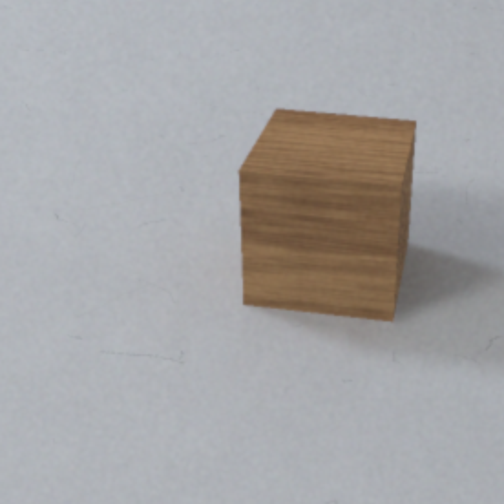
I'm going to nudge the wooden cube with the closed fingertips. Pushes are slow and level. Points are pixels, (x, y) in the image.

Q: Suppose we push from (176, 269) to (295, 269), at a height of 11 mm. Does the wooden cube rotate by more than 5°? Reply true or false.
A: true
